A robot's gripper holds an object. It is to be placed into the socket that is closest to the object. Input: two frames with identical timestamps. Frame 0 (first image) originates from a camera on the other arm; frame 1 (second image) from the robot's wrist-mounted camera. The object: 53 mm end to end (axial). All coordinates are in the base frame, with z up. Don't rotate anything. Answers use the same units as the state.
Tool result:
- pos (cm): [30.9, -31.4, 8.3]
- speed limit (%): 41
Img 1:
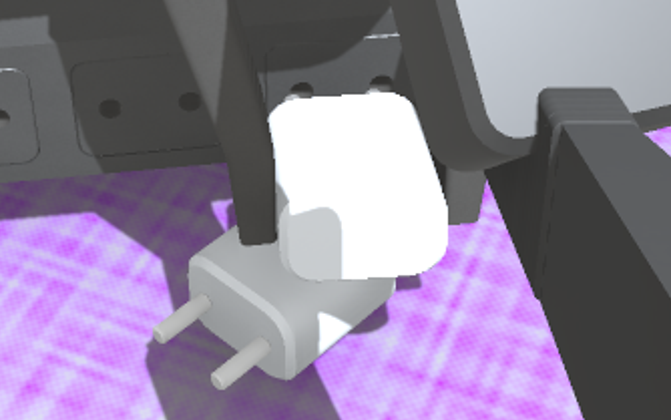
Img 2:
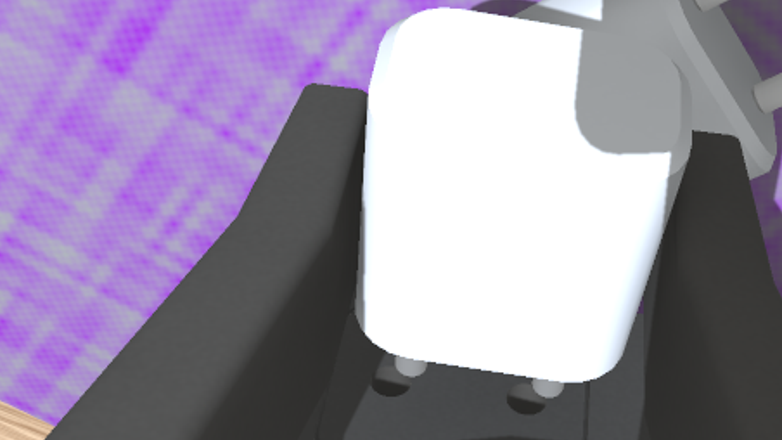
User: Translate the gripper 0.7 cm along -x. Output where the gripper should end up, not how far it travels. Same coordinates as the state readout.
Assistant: [30.2, -31.4, 8.3]
